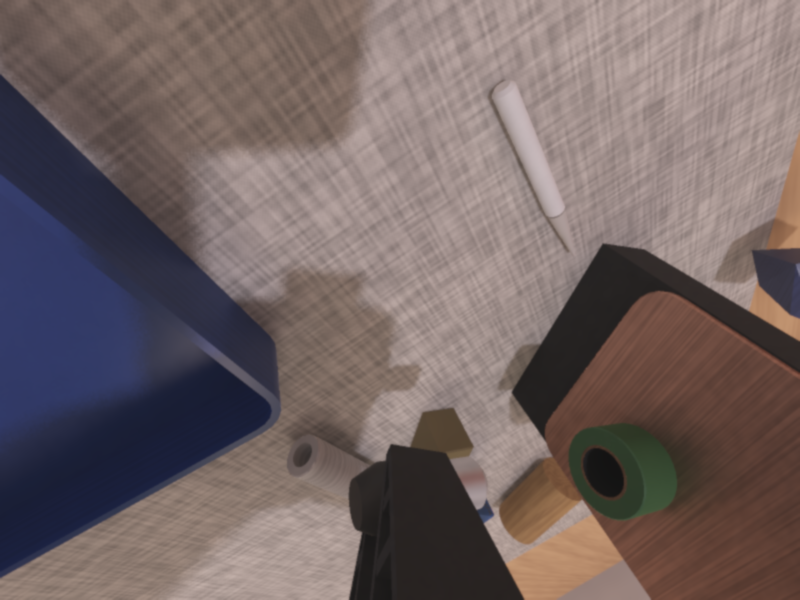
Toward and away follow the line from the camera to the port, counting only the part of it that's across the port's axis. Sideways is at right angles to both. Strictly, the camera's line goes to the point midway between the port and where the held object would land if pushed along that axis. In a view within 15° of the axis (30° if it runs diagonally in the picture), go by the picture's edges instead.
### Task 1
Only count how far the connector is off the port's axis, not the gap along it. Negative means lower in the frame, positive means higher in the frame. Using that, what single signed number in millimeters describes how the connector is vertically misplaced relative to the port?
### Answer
+4 mm
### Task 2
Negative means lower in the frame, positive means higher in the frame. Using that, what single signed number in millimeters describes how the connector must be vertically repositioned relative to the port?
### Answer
-4 mm
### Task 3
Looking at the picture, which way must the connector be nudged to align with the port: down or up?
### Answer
Down
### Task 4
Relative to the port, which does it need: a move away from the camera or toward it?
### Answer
toward
